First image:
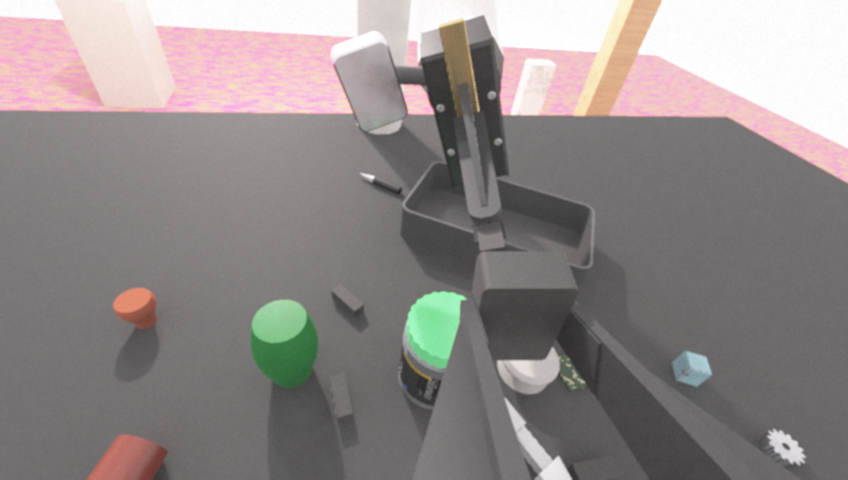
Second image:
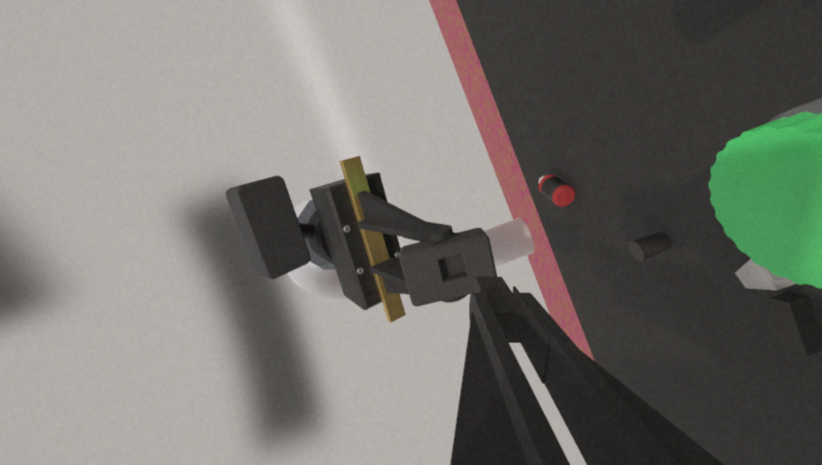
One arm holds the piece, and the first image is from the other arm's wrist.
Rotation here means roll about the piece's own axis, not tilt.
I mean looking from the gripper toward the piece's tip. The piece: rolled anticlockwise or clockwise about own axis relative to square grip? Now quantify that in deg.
0 degrees
